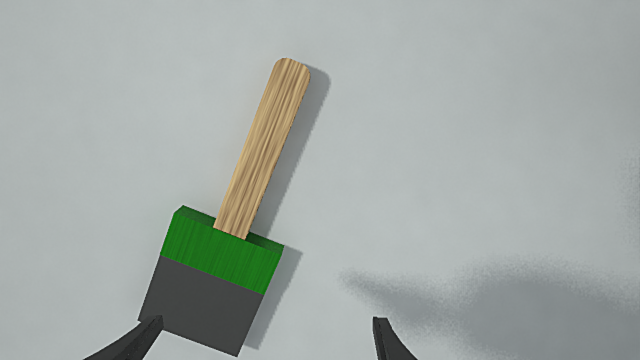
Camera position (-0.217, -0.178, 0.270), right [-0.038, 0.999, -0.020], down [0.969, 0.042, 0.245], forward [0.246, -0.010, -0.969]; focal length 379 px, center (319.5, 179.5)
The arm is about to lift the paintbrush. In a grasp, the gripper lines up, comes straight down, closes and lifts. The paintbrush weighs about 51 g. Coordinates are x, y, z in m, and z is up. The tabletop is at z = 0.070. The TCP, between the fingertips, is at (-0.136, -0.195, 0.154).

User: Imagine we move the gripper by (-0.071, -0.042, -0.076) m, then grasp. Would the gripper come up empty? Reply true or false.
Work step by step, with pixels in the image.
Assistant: Open fingertips: (135, 100) and (281, 100)
Their height above the table: 0.008 m
Way in: a finger hits the paintbrush at (280, 96).
Answer: true

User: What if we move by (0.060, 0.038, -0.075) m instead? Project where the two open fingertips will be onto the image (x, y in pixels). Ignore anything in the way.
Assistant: (290, 336) and (416, 337)

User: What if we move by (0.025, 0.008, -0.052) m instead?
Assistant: (226, 302) and (372, 303)

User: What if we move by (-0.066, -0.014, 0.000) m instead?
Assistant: (104, 132) and (341, 131)

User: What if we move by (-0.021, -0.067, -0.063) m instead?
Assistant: (81, 200) and (226, 201)

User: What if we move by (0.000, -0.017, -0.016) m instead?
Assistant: (137, 293) and (323, 295)

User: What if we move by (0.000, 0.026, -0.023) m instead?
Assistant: (250, 289) and (429, 290)
